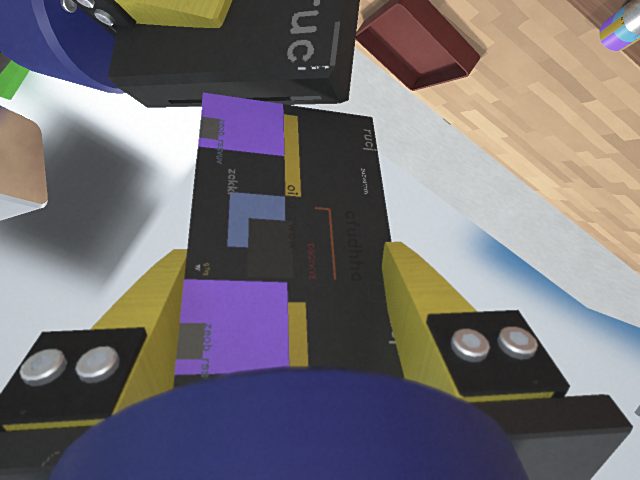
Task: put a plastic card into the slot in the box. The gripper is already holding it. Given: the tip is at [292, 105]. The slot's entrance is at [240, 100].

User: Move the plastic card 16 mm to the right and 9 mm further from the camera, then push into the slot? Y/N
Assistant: No. That move goes the wrong way. Swing the plastic card's rear end 5.7° to the left and 20.1° further from the camera, pivoting on its tip. Roll it 29.1° anticlockwise, as seen from its rear end. Move the plastic card 16 mm to the left and 9 mm further from the camera. Then push it straight in.
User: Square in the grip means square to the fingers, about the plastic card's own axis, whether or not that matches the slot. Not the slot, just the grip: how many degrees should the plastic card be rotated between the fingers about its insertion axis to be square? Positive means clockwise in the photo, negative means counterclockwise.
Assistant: -11.8°
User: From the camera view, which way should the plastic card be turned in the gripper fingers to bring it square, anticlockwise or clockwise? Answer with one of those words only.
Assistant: anticlockwise
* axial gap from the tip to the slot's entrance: 3 mm
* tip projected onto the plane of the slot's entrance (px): [293, 98]
